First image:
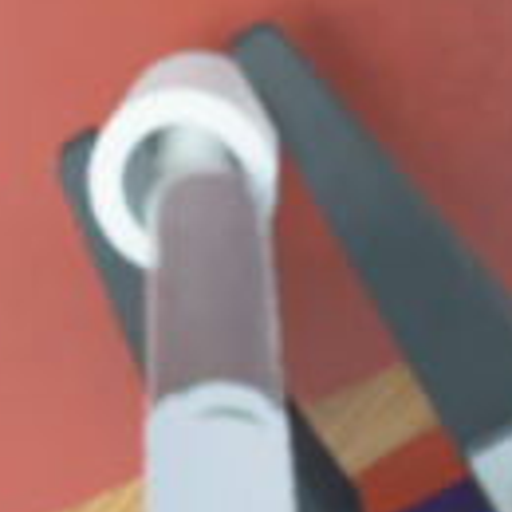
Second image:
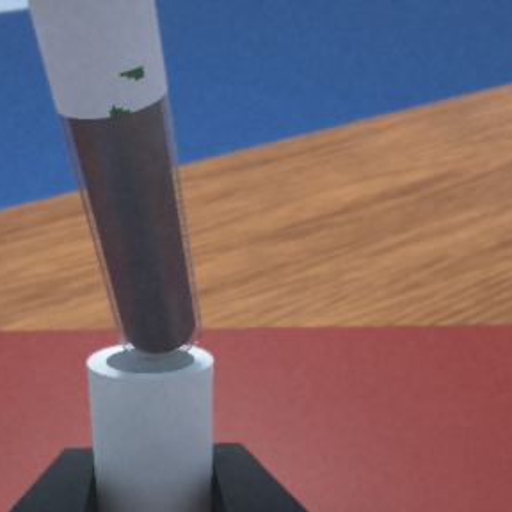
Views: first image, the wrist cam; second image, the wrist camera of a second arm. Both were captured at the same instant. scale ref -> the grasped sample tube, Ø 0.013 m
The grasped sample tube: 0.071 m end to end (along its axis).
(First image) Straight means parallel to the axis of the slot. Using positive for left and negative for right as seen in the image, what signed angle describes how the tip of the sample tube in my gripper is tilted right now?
3°
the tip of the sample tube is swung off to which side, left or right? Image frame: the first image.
left
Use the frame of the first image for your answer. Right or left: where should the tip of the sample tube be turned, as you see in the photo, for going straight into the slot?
right
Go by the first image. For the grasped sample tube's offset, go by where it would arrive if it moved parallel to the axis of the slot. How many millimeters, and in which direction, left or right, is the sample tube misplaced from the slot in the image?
3 mm, right
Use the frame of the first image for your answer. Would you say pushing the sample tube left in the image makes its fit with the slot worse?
No
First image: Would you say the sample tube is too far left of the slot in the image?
No
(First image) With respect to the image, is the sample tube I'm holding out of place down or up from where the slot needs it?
down
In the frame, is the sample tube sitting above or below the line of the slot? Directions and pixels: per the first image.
Below
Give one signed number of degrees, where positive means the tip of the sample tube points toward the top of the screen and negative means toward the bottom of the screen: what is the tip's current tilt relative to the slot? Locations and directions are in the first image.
23
